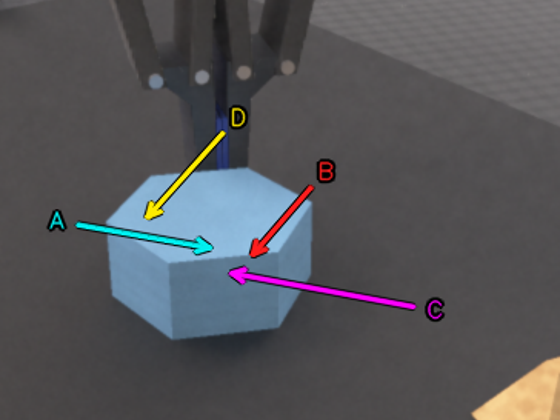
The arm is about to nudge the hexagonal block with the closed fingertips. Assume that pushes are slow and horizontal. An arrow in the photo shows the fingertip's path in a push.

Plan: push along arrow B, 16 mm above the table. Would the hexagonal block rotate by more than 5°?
Yes
